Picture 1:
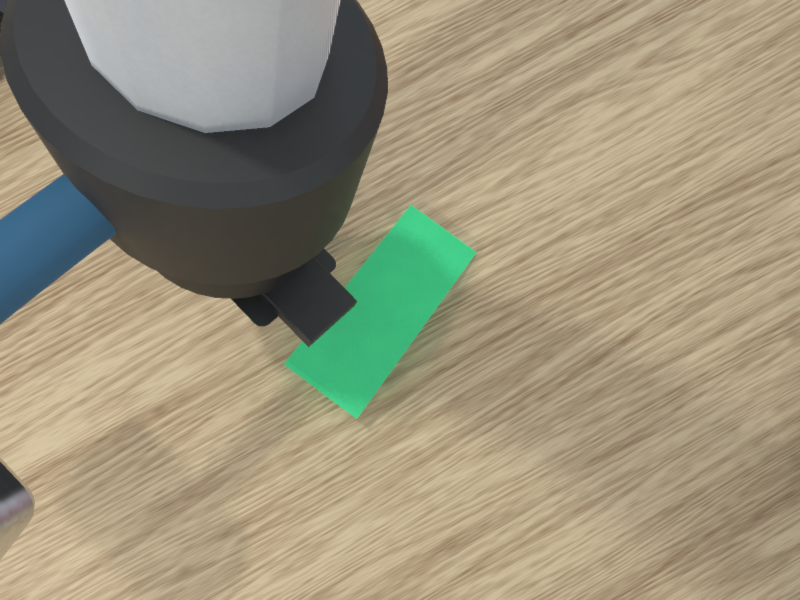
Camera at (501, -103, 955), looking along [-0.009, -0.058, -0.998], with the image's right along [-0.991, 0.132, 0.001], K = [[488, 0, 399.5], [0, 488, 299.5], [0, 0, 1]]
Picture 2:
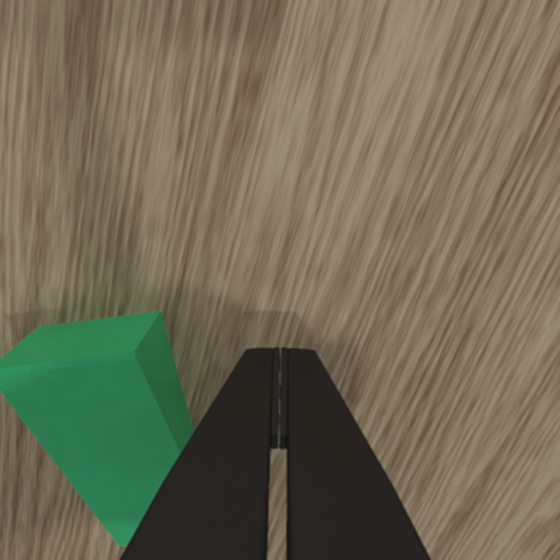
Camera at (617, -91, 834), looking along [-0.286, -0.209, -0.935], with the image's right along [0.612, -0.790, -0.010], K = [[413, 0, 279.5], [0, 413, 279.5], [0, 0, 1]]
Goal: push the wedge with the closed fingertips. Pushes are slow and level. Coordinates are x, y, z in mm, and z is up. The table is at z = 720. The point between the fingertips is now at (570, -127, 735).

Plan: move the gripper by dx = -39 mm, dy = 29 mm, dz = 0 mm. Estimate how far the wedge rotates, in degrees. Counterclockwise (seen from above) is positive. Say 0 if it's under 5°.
23

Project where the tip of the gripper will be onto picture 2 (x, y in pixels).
(116, 394)

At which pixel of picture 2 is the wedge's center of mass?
(120, 427)

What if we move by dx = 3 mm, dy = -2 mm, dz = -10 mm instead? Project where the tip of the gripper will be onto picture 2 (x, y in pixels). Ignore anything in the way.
(293, 333)

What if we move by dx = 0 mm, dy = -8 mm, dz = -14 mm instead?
(300, 343)

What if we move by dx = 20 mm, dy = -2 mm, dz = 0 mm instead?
(332, 307)

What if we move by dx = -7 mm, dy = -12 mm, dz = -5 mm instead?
(298, 384)

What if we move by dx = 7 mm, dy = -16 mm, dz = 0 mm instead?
(343, 367)

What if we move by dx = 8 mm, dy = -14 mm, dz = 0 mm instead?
(337, 361)

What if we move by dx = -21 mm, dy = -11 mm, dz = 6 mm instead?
(266, 438)
